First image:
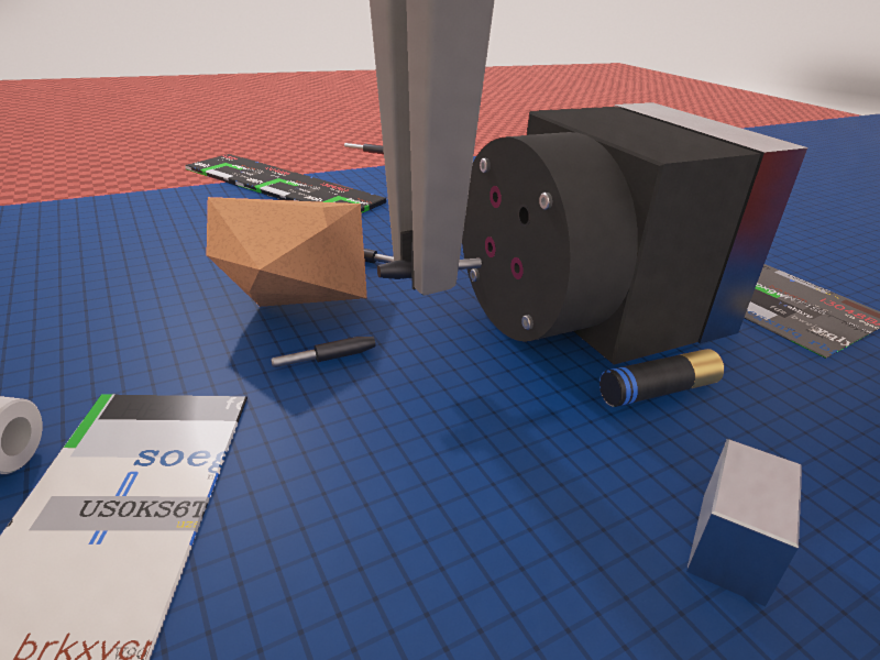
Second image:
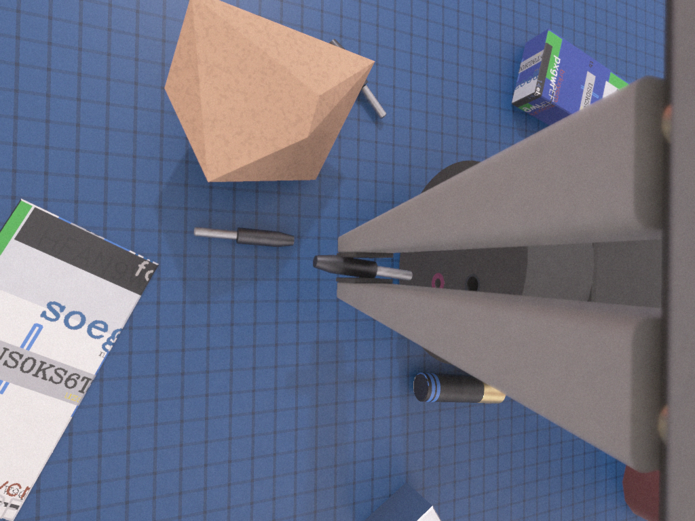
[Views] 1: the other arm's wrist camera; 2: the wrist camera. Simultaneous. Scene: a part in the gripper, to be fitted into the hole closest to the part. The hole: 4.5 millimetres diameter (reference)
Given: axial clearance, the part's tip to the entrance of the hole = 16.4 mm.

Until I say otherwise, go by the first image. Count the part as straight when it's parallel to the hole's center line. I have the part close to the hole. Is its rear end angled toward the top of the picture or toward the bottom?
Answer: Top

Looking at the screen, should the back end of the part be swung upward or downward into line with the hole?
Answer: downward

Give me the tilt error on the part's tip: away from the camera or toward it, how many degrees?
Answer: Toward the camera, 2°

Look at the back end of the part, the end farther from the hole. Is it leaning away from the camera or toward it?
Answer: Away

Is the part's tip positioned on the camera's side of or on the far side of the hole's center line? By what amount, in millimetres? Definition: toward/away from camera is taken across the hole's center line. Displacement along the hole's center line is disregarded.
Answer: 0 mm

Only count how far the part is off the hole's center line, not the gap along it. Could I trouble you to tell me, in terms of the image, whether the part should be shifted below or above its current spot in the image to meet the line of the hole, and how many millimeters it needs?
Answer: Below, 5 mm

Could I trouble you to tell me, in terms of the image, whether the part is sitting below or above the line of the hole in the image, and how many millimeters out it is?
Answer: Above, 5 mm
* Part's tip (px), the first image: (480, 262)
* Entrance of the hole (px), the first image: (517, 268)
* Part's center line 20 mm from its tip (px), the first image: (435, 266)
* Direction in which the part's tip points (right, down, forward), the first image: [0.92, -0.12, 0.37]
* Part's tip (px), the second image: (410, 275)
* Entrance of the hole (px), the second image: (437, 283)
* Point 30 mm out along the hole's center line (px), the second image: (376, 279)
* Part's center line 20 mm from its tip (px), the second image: (368, 269)
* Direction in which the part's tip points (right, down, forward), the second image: [0.90, 0.14, 0.42]
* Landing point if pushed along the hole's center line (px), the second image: (443, 278)
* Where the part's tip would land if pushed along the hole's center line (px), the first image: (515, 257)

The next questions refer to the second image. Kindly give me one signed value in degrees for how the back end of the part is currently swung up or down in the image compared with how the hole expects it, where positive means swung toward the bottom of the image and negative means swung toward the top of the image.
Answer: -4°

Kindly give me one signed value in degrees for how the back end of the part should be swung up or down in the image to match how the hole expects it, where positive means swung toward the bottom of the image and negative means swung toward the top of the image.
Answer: +4°
